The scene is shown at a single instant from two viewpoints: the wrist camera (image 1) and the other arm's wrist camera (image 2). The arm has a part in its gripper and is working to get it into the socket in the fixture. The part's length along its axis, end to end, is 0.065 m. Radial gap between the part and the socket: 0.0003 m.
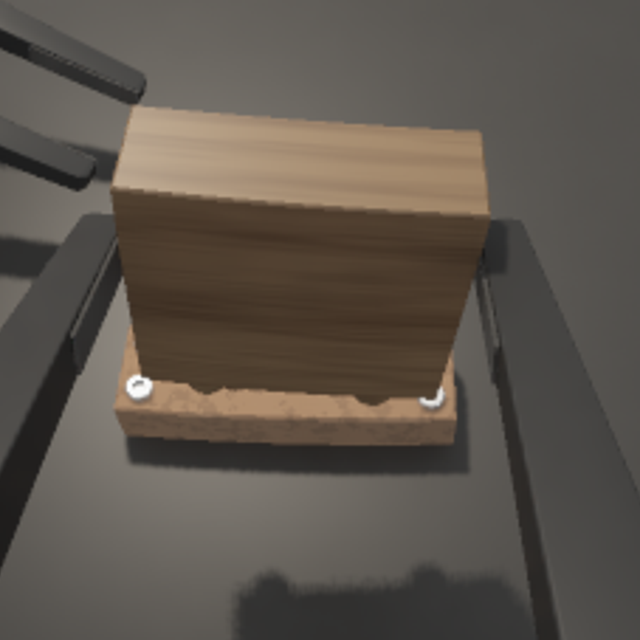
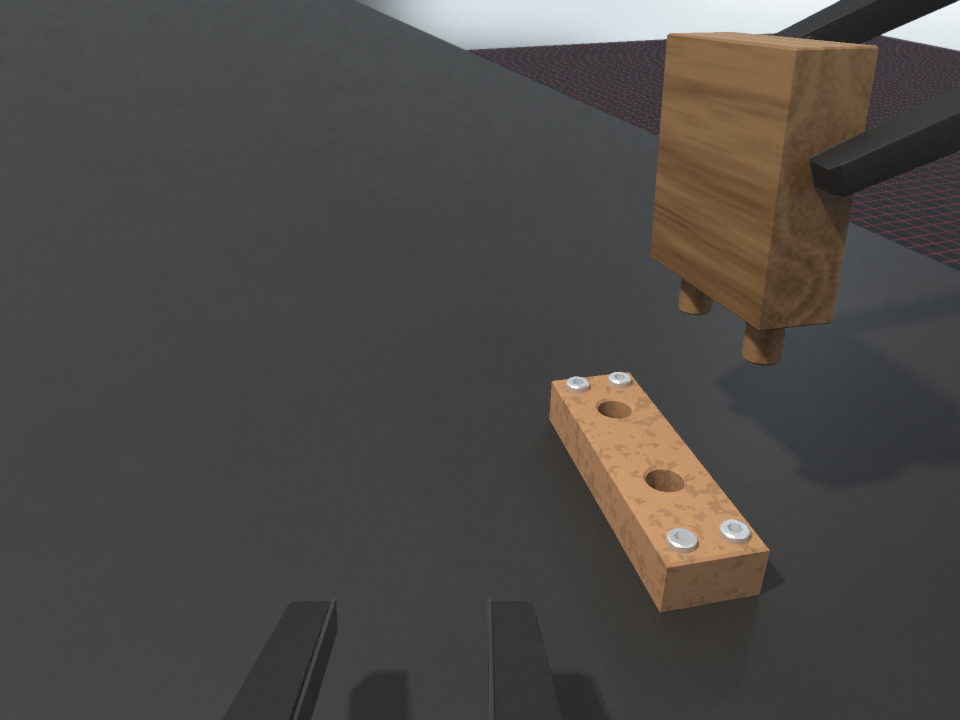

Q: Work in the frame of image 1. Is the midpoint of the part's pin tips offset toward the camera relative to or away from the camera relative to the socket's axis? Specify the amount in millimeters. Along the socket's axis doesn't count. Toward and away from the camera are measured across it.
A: Toward, 18.0 mm

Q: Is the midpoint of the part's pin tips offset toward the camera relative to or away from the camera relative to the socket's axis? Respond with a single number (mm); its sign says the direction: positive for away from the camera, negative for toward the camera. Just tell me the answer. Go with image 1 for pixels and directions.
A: -18.0

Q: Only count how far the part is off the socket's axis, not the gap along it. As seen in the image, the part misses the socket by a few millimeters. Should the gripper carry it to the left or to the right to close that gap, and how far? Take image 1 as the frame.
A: To the right, 3.7 mm

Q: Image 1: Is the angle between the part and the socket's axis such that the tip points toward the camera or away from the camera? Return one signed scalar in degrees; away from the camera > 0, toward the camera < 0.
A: 0.9

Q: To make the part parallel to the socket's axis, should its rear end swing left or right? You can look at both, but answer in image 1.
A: Left

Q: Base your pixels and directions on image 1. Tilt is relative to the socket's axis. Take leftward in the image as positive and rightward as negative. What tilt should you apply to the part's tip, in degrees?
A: -5.5°

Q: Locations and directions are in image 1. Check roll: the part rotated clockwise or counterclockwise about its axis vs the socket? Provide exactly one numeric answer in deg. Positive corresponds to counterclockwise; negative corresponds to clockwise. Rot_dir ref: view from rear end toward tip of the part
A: 0.0
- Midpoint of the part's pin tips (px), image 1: [289, 383]
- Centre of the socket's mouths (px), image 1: [306, 374]
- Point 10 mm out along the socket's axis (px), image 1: [303, 352]
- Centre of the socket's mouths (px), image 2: [638, 440]
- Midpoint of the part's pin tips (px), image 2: [725, 333]
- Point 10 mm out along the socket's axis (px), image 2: [643, 406]
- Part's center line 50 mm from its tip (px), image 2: [751, 113]
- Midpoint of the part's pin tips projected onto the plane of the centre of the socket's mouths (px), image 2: [707, 433]
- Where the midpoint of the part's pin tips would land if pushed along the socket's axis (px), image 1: [298, 446]

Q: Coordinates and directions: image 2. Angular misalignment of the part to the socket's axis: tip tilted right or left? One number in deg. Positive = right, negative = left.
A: 2.7

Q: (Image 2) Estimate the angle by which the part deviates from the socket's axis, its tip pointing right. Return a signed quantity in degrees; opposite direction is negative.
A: 2.7
